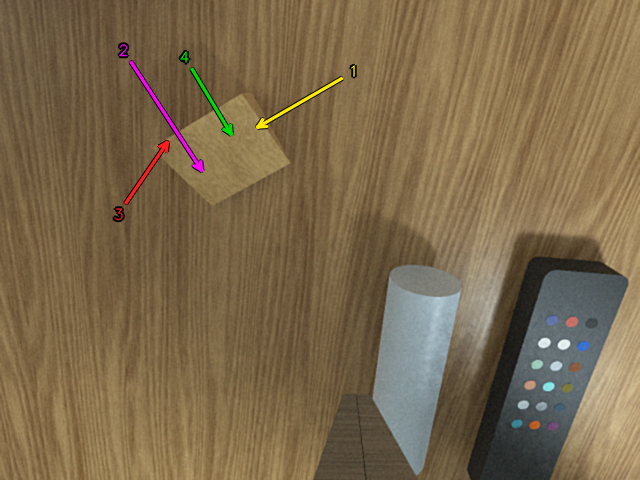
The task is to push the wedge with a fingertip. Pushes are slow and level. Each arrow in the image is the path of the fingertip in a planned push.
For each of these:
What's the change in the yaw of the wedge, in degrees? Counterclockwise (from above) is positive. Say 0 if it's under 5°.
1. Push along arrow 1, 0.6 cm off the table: 0
